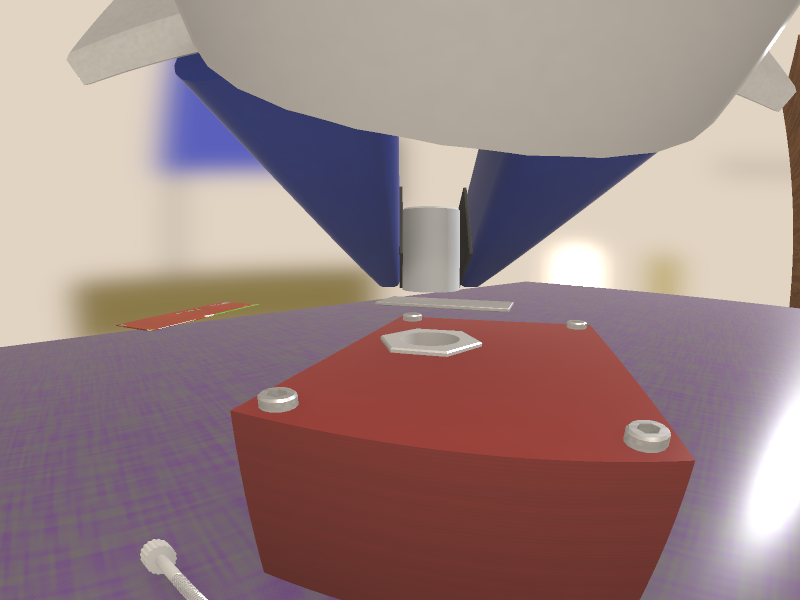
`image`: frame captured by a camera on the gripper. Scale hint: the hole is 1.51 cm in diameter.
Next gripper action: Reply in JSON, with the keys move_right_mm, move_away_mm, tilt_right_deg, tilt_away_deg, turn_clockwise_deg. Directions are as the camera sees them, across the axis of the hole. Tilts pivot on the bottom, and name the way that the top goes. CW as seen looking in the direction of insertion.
{"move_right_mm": -0.1, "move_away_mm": -0.2, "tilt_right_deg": 0, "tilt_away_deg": 0, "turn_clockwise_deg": 0}
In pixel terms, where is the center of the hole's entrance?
(430, 338)
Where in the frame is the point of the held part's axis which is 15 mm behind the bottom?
(431, 229)
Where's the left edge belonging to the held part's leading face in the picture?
(402, 289)
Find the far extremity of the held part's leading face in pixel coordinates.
(430, 286)
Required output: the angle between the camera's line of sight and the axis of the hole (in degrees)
76.7
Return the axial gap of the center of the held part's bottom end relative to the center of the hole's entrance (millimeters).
12.6
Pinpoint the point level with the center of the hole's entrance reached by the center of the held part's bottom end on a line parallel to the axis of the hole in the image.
(430, 338)
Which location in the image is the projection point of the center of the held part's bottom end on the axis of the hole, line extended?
(430, 289)
